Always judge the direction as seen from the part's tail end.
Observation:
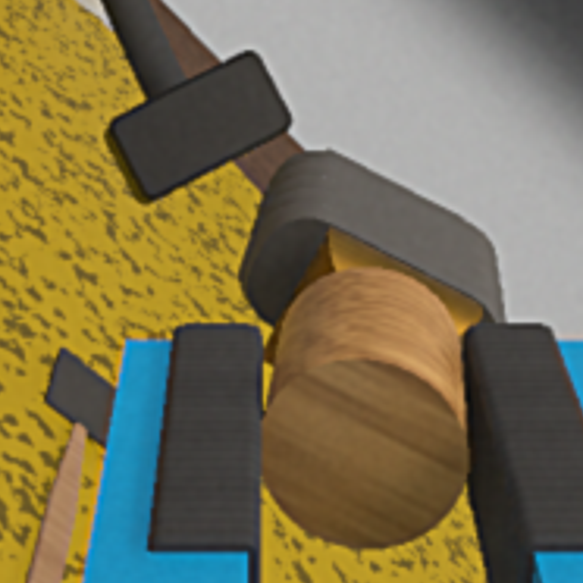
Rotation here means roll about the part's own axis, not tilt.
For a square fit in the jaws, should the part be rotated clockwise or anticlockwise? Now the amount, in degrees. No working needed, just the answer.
27° anticlockwise
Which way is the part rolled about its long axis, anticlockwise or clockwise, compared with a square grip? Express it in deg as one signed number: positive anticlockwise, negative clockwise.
-27
